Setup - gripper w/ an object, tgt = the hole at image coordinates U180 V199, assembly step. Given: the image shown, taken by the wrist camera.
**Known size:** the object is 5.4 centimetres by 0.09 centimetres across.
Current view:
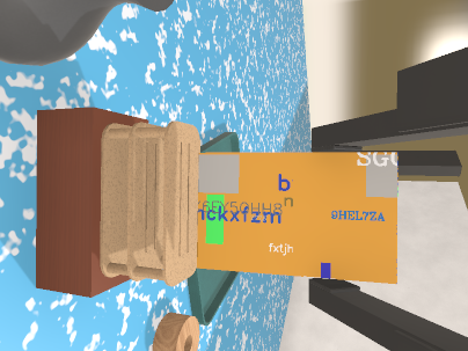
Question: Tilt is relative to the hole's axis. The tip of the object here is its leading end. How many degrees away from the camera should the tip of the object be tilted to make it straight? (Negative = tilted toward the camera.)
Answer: 7°
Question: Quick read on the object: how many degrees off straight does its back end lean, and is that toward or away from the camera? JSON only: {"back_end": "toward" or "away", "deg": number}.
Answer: {"back_end": "away", "deg": 7}
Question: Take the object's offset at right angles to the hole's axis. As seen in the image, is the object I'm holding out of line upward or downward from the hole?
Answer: downward
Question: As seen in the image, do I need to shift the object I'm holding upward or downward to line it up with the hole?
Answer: upward
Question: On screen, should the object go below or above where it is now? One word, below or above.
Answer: above
